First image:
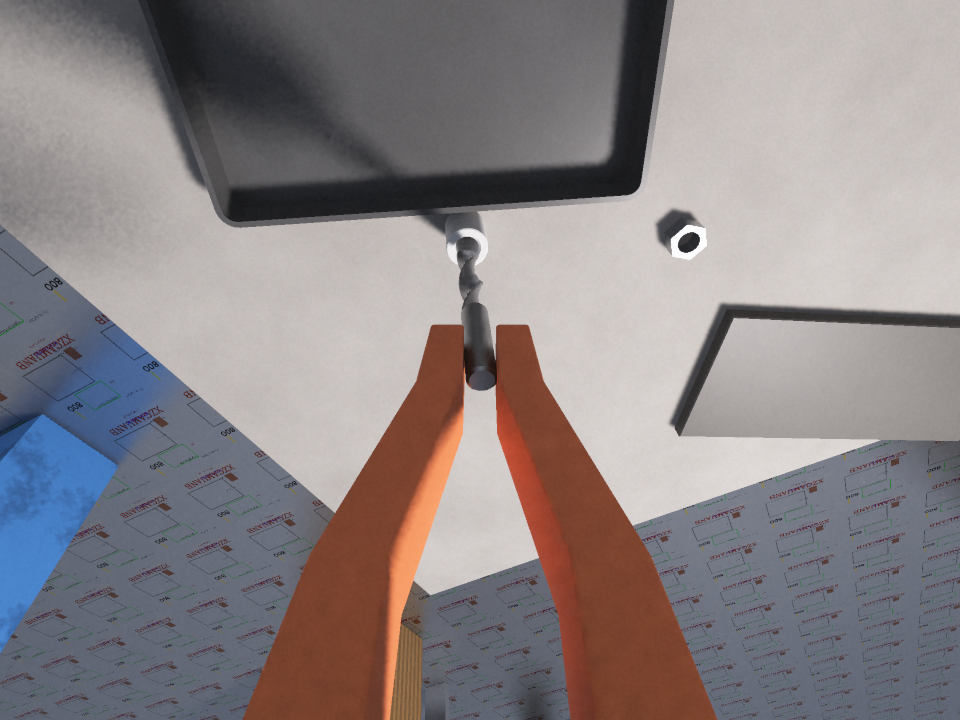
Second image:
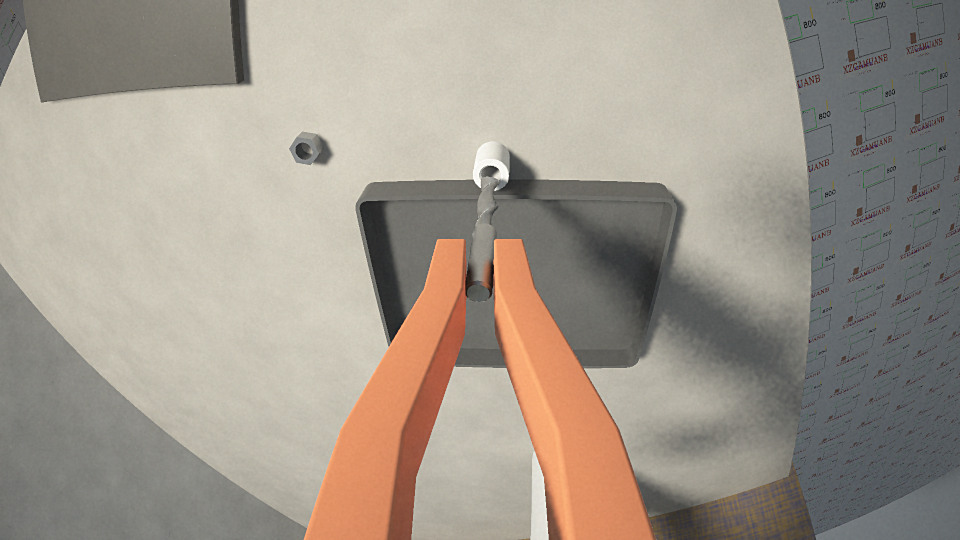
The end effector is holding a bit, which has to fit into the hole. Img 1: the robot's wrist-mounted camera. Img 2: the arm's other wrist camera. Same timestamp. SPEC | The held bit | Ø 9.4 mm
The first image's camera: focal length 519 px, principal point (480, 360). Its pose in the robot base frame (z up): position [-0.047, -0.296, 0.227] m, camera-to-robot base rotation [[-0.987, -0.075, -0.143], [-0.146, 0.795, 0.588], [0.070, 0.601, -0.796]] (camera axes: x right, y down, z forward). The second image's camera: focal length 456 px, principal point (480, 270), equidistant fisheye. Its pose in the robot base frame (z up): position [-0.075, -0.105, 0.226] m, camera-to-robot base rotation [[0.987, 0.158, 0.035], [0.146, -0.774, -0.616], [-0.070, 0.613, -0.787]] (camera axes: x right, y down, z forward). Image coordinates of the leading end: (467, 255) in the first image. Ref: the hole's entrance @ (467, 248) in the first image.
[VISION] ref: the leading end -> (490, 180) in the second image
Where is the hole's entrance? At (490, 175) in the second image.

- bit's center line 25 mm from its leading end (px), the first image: (471, 284)
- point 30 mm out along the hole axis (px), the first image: (471, 282)
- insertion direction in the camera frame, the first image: [-0.07, -0.60, 0.80]
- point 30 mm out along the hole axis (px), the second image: (487, 205)
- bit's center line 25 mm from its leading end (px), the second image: (487, 206)
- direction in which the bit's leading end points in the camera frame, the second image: [0.07, -0.61, 0.79]
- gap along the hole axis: 6.1 mm
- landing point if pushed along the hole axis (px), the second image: (491, 175)
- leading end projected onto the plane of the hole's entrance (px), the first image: (467, 248)
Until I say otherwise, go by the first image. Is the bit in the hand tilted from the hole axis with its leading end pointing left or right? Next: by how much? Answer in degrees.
0°
